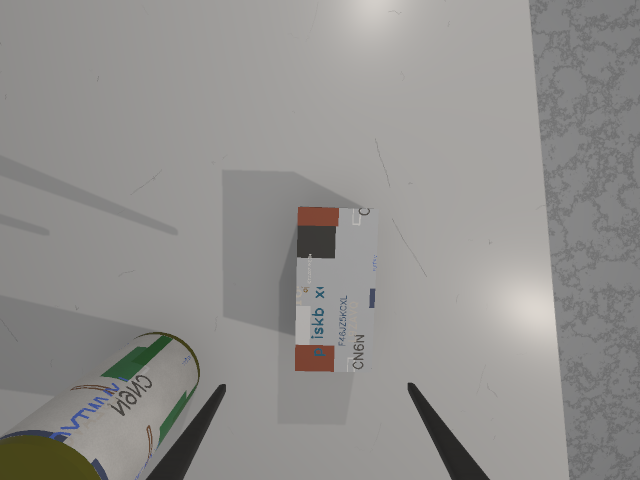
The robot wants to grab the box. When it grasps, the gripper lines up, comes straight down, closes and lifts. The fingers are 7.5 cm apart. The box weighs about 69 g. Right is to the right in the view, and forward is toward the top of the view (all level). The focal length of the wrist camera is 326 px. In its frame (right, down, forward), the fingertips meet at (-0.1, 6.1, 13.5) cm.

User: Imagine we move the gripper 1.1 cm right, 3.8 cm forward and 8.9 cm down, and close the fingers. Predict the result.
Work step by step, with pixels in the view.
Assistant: Open fingertips: (277, 260) and (389, 260)
Their height above the table: 3.5 cm
Way in: clear.
The fingers overlap it by 1.8 cm from their tips.
Width at the pads: 4.8 cm
Once gripped, the pads press on it head-on.
Weight: about 69 g
Center of mass: (333, 282), 1.7 cm horizontally from the middle of where it's gripped
The pads can hold that.
Answer: It's held firmly, and lifts cleanly.

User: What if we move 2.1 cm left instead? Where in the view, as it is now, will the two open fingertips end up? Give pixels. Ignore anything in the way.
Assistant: (174, 388) and (356, 386)

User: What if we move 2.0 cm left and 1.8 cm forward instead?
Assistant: (176, 345) and (360, 344)

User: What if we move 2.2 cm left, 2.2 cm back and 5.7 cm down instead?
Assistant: (216, 370) and (342, 369)

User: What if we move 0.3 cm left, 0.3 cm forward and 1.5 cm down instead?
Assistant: (227, 363) and (391, 362)

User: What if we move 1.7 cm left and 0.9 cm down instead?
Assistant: (192, 377) and (363, 375)

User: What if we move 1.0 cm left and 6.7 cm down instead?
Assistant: (239, 327) and (360, 326)

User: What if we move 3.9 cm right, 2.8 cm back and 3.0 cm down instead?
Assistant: (319, 406) and (463, 405)

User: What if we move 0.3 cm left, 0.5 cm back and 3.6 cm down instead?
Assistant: (239, 359) and (382, 358)
